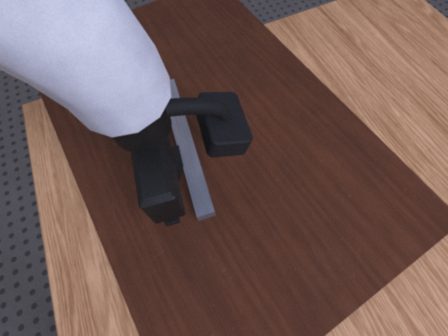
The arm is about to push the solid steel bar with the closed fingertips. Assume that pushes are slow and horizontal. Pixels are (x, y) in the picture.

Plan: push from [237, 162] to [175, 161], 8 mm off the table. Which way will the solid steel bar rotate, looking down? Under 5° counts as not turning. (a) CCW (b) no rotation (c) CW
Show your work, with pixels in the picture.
In the picture, it goes mostly left.
The center of mass is at [184, 142].
The push's line passes below the center of mass.
Pushing left, below the center of mass, turns it clockwise.
Answer: c
